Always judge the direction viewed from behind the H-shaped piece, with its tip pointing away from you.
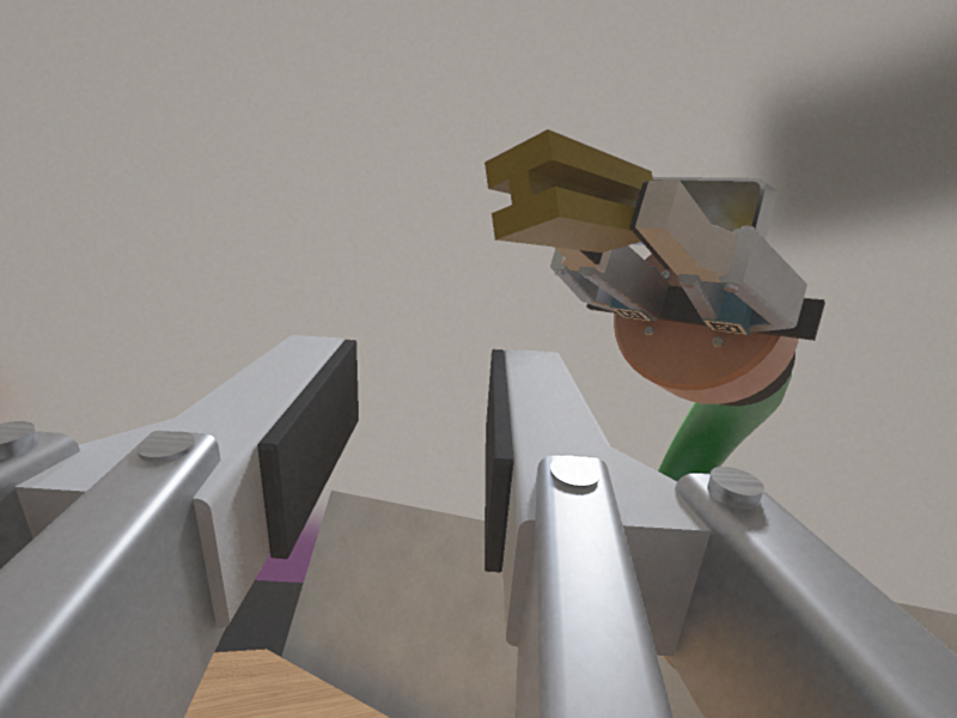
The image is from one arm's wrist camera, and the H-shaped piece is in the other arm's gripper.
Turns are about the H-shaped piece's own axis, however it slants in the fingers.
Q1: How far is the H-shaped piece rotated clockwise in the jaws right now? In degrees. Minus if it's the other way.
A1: 16
